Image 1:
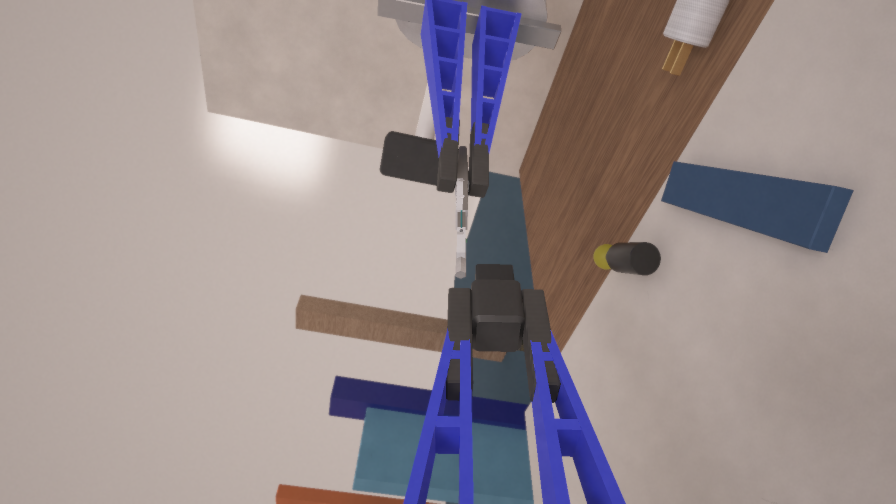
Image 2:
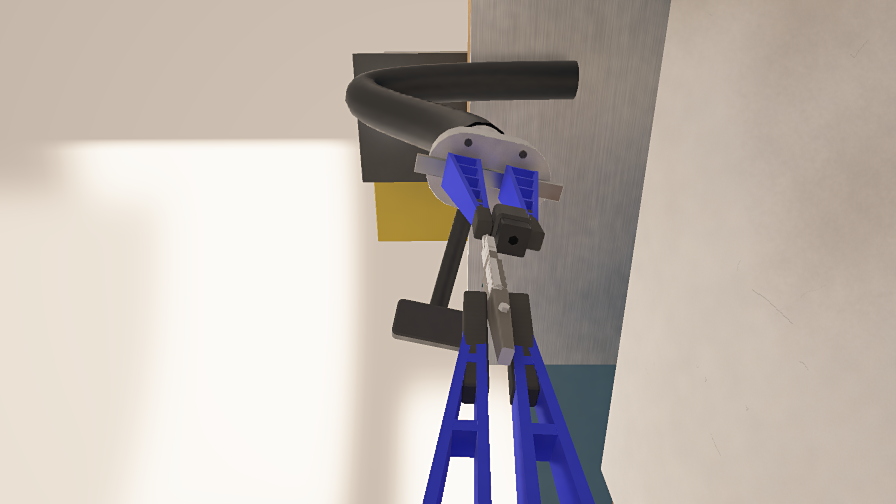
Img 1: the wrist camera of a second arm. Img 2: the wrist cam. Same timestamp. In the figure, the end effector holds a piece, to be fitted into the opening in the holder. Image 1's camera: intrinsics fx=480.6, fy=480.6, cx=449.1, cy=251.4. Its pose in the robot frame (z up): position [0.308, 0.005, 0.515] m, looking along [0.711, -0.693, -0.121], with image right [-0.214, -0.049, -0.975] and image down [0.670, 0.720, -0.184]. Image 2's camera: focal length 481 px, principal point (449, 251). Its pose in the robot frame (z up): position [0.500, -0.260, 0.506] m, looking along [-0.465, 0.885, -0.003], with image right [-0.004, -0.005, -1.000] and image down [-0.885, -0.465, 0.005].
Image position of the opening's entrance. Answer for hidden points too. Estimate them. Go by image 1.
(493, 278)
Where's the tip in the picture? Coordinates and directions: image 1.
(460, 274)
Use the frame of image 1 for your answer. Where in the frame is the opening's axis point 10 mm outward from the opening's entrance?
(491, 258)
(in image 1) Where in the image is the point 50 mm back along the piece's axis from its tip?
(462, 182)
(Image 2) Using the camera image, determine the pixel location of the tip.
(486, 238)
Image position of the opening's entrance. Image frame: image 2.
(513, 240)
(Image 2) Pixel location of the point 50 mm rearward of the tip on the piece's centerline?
(497, 307)
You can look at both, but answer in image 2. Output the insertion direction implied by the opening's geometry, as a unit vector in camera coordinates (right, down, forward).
[0.00, -0.36, 0.93]
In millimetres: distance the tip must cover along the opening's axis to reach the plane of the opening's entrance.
0.3 mm
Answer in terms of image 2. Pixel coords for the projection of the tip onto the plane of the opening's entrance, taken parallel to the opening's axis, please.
(486, 238)
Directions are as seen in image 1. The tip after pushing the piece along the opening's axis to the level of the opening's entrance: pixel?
(460, 275)
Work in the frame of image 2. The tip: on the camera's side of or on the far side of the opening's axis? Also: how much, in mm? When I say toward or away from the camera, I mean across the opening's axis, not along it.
Camera's side, 4.1 mm
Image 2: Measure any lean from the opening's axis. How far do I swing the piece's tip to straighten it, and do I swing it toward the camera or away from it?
3°, away from the camera
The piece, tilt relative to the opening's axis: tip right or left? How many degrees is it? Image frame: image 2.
Right, 1 degree
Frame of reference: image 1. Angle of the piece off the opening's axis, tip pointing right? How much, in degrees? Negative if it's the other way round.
-1
